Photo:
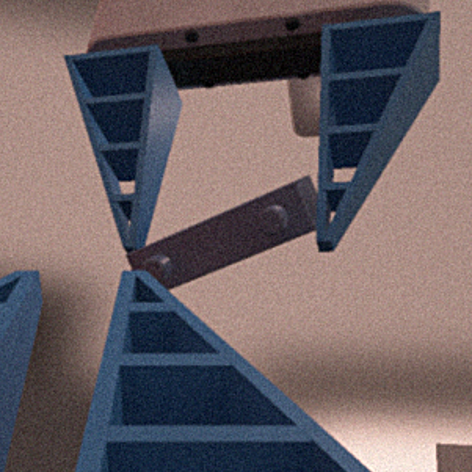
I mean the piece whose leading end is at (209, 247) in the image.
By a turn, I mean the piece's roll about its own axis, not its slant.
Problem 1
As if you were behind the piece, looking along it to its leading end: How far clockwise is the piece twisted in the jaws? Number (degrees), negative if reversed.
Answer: 20
